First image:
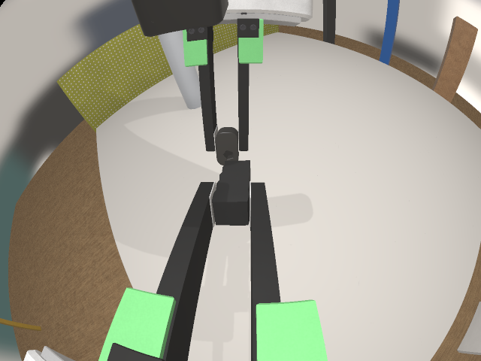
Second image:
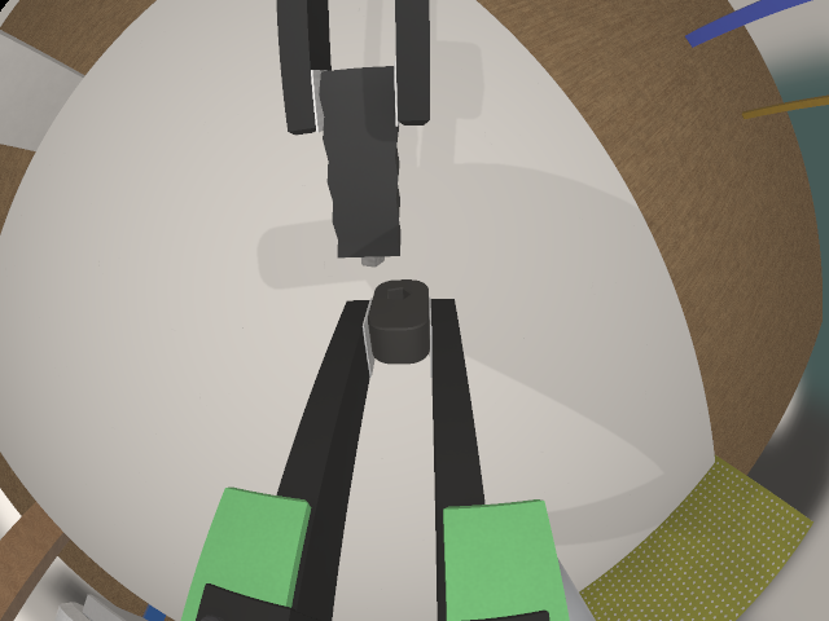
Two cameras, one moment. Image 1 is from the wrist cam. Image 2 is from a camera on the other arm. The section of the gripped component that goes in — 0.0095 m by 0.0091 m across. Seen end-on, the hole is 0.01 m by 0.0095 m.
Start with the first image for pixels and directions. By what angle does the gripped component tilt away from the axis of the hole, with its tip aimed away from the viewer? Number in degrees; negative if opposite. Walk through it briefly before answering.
Tip at [238, 167]
50 mm back along its center line: [234, 193]
If it were straight, that would be at [236, 201]
The difference has a component of 6.9 px toward the viewer
At about 1.02 px/mm, that's 6.9 / 1.02 = 6.8 mm
Its rear end leans asin(6.8 / 50) = 8° that way, so its tip points away from the viewer
Final answer: 8

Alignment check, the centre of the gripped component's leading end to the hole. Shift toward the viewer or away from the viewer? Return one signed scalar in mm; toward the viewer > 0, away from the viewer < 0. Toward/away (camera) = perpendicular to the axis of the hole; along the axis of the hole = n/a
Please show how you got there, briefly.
The first image: tip at [238, 167], hole at [228, 155]
The second image: tip at [372, 261], hole at [398, 293]
Let g be the gap along the axis, d the offset away from the first image's camera, and s the offset to the right in the first image
s ≈ 11.3 mm
In the first image it looks 9.9 mm out along the axis: 0.47 g + 0.88 d - 0.06 s = 9.9
In the second image it looks 13.8 mm out along the axis: 0.87 g + 0.48 d + 0.11 s = 13.8
Solving: g = 11.1 mm, d = 6.1 mm
Final answer: 6.1

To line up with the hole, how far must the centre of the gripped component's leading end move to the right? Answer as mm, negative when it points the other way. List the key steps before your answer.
Tip at [238, 167], hole at [228, 155]
Gap along the axis ≈ 11.1 mm
Pushed straight in, it lands at [238, 161]
Its miss has a component of 11.1 px to the right
Scale that way ≈ 0.99 px/mm
Offset = 11.1 / 0.99 = 11.2 mm
Final answer: -11.2

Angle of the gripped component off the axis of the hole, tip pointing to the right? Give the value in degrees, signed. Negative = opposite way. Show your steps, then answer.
Tip at [238, 167]
50 mm back along its center line: [234, 193]
If it were straight, that would be at [236, 201]
The difference has a component of 3.4 px to the left
At about 1.34 px/mm, that's 3.4 / 1.34 = 2.5 mm
Its rear end leans asin(2.5 / 50) = 3° that way, so its tip points to the right
Final answer: 3

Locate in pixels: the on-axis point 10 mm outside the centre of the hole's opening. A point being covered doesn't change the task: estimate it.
[227, 160]

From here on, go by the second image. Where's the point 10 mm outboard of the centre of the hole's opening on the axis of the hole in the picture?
[396, 271]

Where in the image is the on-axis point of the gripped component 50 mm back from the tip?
[363, 139]

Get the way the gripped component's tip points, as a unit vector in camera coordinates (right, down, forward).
[-0.01, 0.75, 0.66]

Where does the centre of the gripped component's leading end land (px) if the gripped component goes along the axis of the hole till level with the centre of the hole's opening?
[374, 285]
